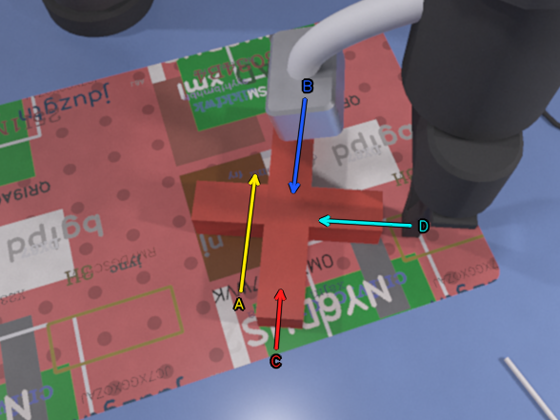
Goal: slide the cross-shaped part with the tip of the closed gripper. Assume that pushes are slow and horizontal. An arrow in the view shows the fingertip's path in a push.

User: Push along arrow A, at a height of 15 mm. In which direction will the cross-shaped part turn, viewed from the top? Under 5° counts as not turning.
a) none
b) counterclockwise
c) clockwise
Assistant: c

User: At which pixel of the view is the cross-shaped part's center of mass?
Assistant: (288, 212)

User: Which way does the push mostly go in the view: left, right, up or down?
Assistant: up
